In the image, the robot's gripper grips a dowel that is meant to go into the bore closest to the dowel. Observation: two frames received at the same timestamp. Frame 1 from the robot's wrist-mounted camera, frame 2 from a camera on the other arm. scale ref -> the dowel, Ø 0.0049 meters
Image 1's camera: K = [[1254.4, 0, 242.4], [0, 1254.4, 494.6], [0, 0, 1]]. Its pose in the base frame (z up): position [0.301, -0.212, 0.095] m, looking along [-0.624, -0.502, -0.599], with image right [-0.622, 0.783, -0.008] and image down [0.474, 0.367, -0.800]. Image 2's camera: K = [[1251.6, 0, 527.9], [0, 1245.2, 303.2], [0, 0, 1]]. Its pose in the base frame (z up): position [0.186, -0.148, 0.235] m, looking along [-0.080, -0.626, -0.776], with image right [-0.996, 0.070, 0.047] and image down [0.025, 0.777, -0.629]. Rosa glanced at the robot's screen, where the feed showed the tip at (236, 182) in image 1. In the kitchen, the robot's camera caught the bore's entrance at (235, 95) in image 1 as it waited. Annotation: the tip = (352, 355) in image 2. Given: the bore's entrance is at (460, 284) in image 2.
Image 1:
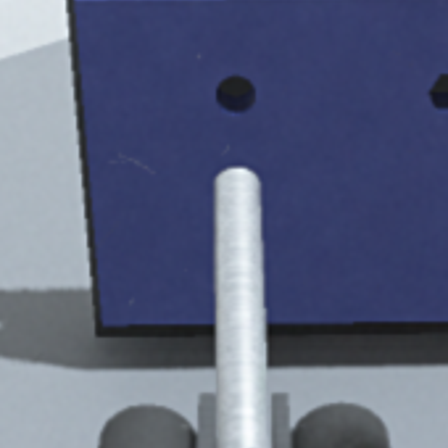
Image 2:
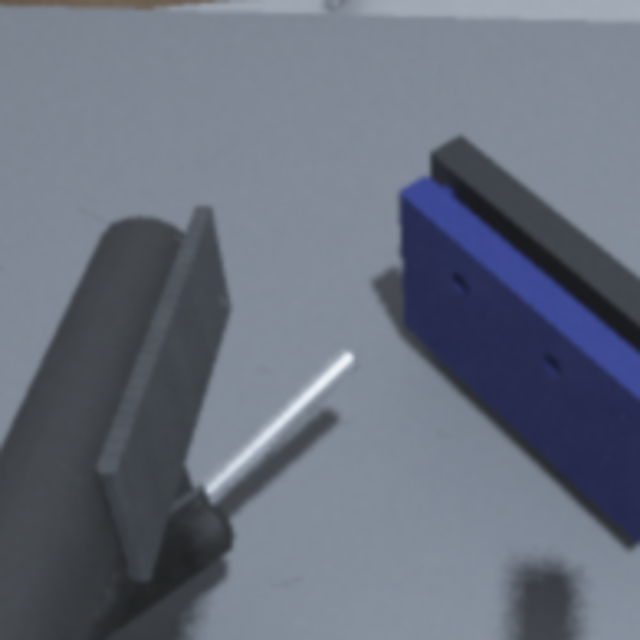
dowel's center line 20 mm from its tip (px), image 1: (240, 320)
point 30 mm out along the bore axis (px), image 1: (236, 192)
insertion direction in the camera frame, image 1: [-0.01, -0.60, 0.80]
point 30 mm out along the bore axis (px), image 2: (341, 362)
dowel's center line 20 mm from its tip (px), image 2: (275, 428)
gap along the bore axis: 28 mm
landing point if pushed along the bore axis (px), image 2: (460, 284)
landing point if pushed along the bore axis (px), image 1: (235, 95)

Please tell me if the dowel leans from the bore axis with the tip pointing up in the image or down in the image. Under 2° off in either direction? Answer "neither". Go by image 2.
up

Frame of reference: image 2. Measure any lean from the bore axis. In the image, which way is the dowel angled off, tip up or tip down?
Tip up

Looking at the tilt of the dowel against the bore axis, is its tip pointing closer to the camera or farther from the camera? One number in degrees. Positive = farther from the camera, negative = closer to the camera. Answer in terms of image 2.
-16

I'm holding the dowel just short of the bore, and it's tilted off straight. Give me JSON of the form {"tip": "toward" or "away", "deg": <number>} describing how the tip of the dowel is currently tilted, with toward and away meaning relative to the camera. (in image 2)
{"tip": "toward", "deg": 16}
